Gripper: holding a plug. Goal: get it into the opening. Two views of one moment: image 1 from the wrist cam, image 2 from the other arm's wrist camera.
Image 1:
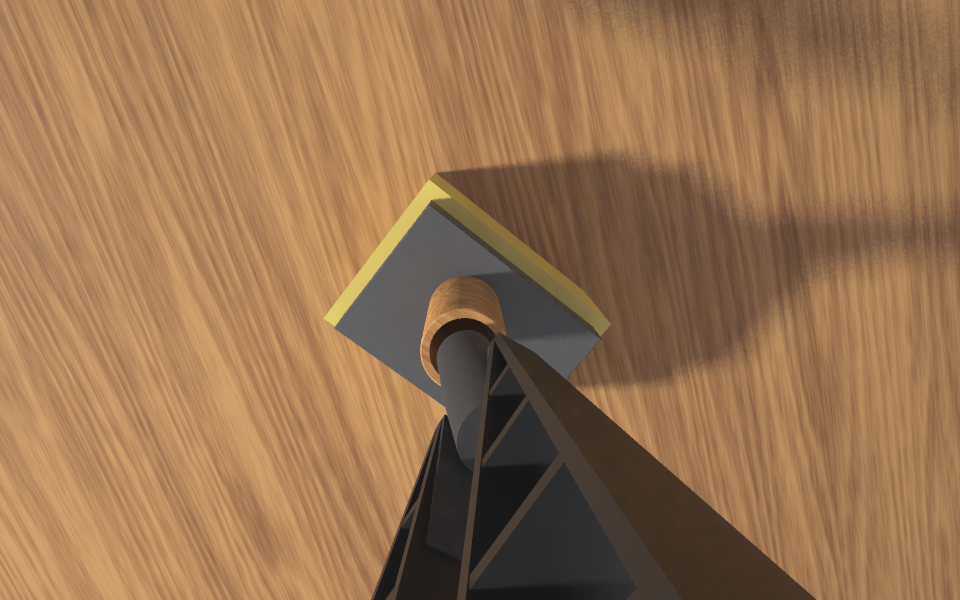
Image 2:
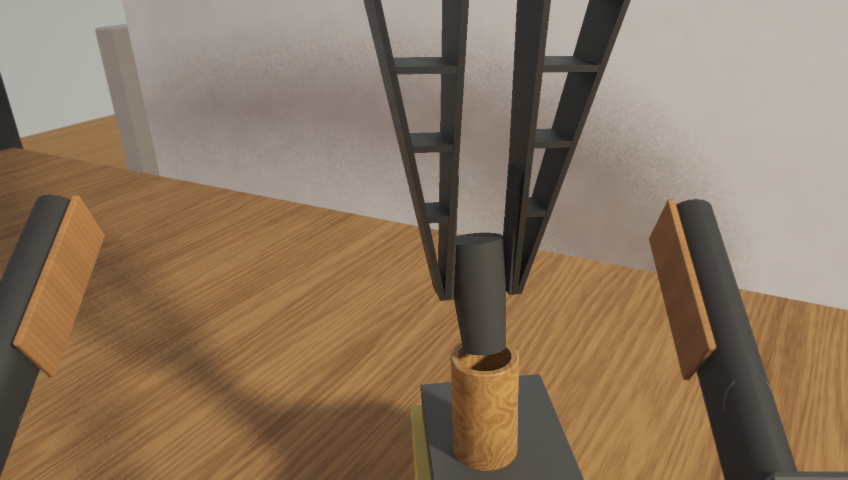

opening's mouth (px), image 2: (484, 355)
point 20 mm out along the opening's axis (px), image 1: (464, 382)
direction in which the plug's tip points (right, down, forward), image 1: [-0.23, -0.35, 0.91]
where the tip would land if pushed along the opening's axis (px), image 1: (464, 352)
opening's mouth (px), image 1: (464, 351)
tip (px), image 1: (464, 356)
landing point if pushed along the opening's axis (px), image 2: (484, 355)
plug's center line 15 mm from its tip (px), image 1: (478, 385)
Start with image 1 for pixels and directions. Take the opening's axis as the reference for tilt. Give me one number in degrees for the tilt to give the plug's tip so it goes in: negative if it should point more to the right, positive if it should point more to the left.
-11°
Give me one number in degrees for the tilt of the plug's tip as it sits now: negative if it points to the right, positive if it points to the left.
+11°
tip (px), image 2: (484, 347)
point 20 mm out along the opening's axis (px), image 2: (483, 301)
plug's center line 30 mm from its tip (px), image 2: (476, 257)
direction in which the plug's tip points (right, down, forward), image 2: [0.10, 0.98, 0.20]
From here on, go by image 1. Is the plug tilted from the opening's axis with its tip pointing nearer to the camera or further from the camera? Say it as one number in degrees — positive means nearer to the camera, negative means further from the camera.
+6
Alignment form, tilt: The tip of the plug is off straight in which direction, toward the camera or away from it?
The tip is off straight by 6° toward the camera.
